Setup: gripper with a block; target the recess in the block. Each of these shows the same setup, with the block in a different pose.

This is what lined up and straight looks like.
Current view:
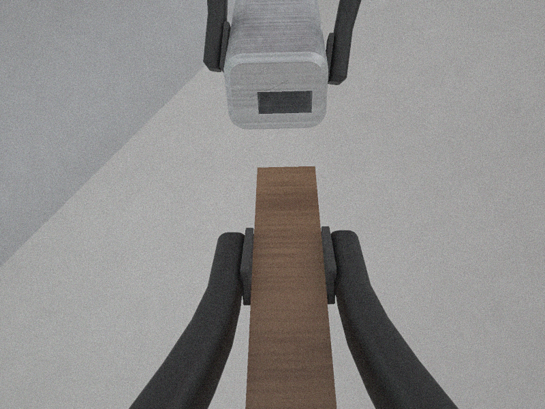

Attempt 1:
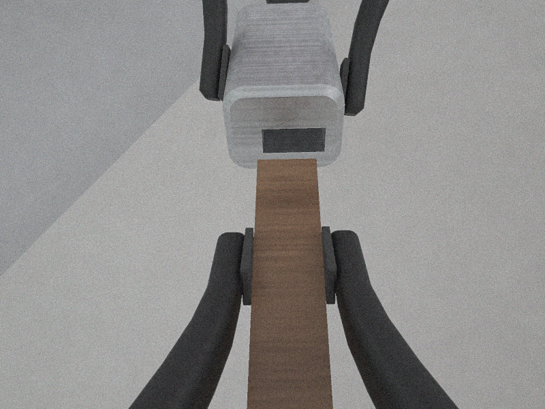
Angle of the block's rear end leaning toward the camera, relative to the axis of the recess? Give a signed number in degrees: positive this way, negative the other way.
-7

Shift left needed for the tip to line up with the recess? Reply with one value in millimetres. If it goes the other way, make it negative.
-2

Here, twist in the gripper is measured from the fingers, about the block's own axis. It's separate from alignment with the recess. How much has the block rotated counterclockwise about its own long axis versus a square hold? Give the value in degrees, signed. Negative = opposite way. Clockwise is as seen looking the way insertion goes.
0

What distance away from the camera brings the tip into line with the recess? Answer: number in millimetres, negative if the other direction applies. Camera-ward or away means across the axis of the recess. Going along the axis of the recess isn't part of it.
0
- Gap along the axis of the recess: 10 mm

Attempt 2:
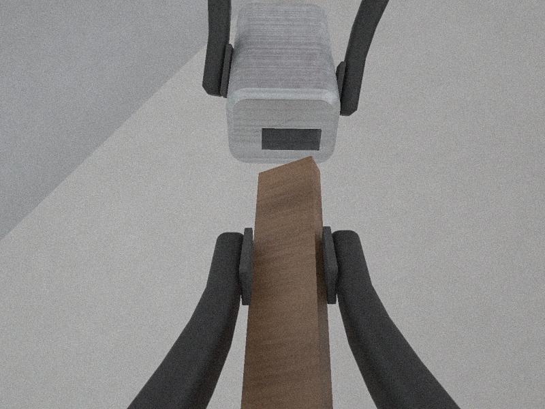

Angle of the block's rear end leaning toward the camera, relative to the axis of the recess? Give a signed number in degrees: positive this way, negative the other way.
0

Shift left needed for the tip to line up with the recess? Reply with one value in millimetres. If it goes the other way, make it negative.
-1

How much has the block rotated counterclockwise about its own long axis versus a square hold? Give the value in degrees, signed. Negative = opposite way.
+23

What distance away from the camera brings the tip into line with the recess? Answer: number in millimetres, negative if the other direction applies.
+3
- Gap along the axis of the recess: 17 mm

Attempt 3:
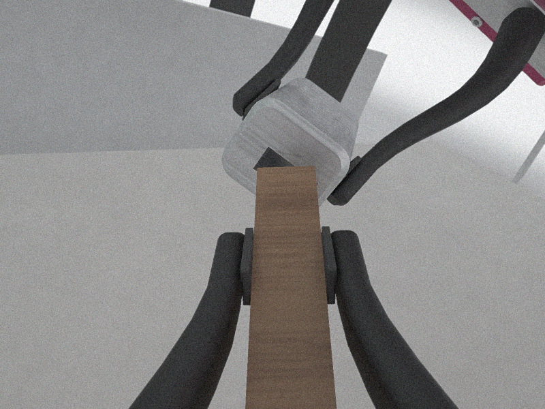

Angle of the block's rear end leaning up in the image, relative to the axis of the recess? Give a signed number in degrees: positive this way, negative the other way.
-23

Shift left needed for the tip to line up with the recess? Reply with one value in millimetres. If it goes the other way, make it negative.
+2

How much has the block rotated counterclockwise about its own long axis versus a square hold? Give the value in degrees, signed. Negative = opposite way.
+1

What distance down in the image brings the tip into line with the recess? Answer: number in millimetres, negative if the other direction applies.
+3
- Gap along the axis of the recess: 8 mm

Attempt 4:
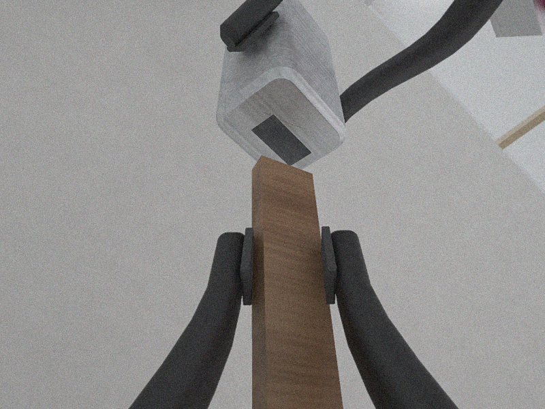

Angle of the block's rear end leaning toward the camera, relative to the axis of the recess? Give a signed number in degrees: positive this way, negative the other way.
-2

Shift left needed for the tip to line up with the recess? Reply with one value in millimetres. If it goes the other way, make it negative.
0

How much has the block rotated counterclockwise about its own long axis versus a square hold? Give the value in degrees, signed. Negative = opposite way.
-29

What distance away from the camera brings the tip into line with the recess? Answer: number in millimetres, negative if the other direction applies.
0
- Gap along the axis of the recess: 12 mm

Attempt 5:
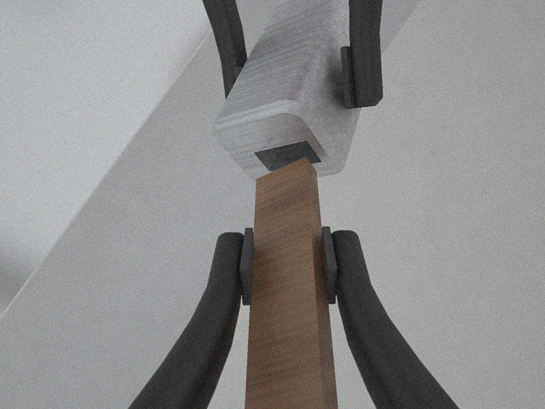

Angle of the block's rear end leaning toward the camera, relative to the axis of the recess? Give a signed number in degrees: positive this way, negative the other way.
+15

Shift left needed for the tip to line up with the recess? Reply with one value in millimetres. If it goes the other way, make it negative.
+1

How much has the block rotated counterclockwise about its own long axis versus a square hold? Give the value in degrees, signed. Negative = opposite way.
+29

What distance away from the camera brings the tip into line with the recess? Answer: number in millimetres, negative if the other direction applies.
-2
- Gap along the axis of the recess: 4 mm

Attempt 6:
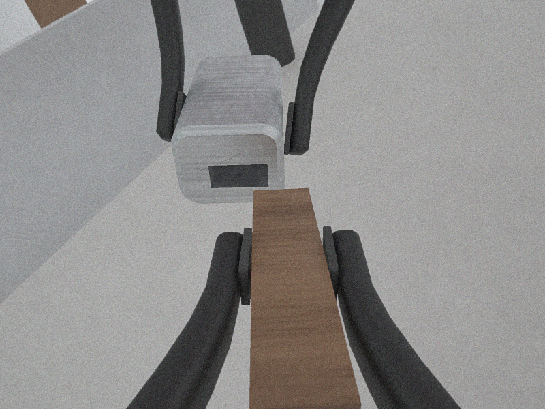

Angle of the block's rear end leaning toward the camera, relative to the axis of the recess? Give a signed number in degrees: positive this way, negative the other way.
+12

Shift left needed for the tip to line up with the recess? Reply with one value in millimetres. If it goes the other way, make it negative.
+12

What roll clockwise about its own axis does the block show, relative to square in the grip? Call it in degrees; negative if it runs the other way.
0

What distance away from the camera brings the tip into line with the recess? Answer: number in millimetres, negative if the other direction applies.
+1
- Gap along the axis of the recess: 11 mm

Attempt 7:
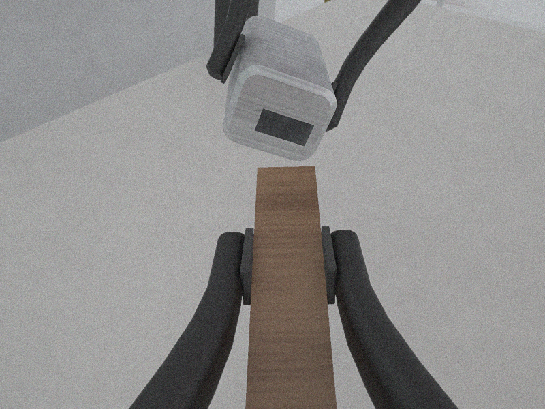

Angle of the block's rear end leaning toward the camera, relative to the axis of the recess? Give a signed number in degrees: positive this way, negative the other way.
-7

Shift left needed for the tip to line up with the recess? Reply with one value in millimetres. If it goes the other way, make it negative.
-1

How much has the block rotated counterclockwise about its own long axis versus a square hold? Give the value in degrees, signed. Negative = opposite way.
0

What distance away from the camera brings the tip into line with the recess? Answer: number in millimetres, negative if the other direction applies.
+2
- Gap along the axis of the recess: 29 mm
